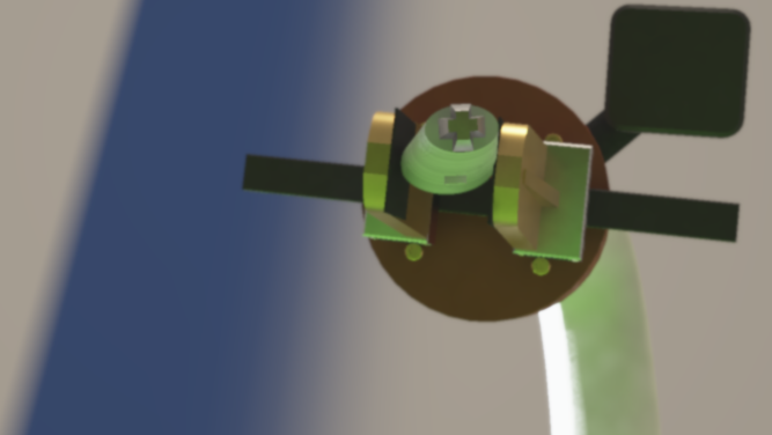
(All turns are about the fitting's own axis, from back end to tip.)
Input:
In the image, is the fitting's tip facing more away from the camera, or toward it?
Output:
Toward

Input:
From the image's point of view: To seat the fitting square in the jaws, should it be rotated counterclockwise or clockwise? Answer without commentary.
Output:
Clockwise

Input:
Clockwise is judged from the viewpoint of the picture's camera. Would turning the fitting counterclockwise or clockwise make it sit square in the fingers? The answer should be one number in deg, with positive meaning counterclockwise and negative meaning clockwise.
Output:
-9
